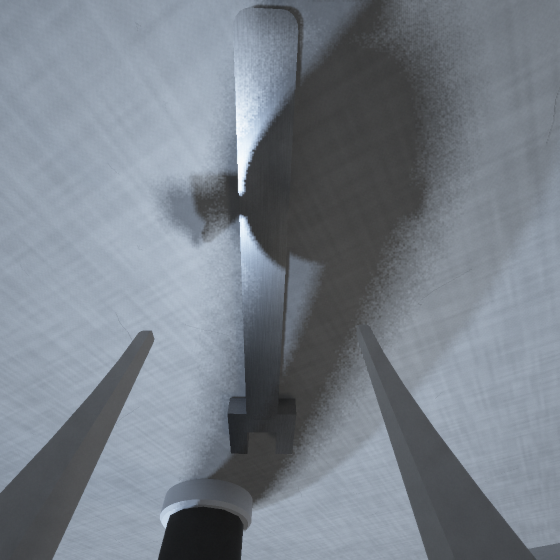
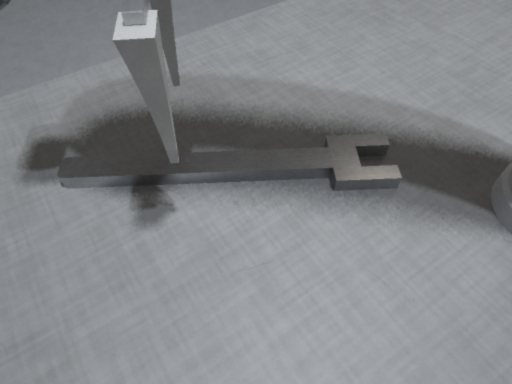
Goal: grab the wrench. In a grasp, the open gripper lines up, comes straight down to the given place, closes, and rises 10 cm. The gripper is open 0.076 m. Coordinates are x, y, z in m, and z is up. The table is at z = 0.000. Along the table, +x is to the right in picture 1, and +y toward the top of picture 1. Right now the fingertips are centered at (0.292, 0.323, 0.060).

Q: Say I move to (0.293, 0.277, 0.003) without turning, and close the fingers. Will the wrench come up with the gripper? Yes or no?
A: Yes

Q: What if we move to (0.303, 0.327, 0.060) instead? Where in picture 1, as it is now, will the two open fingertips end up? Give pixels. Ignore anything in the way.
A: (179, 325) and (386, 319)

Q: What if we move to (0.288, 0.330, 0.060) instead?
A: (136, 319) and (347, 313)
